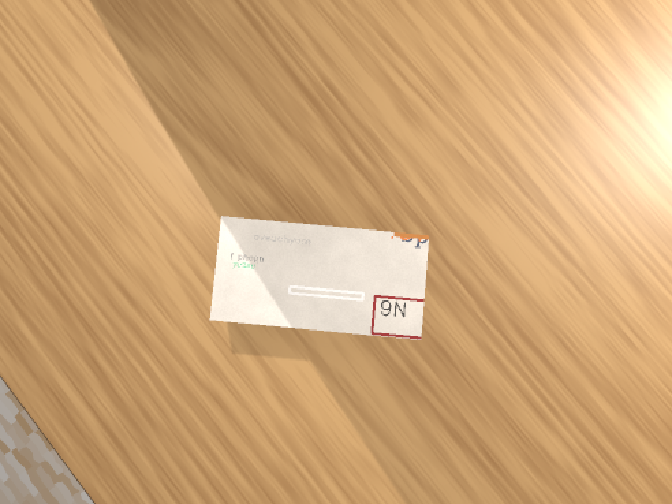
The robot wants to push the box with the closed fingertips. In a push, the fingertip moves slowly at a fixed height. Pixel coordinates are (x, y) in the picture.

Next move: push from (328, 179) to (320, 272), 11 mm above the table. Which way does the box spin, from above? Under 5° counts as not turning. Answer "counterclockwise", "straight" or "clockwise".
straight
